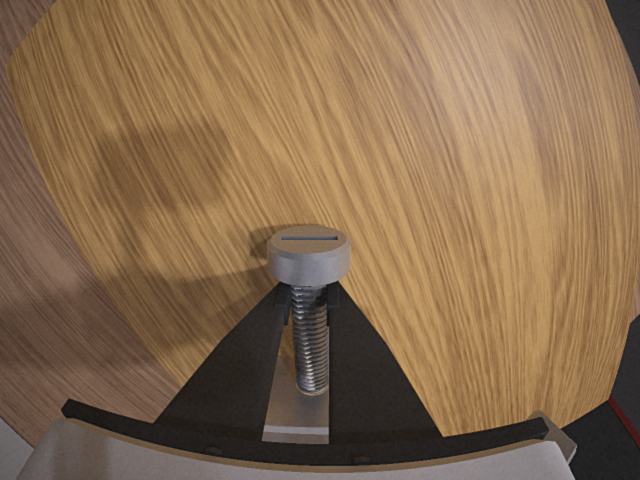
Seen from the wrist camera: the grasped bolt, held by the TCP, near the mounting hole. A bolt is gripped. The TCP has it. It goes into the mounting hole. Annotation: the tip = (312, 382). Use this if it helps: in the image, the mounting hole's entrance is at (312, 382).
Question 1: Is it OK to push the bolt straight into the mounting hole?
Yes. It's lined up and straight, so push it straight in.
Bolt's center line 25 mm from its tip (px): (311, 352)
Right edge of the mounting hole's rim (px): (329, 382)
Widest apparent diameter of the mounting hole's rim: 34 px
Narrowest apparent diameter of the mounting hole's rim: 24 px
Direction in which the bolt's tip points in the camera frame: [0.01, 0.93, 0.37]

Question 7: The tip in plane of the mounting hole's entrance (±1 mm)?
Yes
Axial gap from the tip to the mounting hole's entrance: 0.02 cm
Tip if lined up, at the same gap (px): (312, 382)
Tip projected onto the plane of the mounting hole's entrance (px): (312, 382)
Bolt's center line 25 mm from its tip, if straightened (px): (311, 352)
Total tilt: 0°
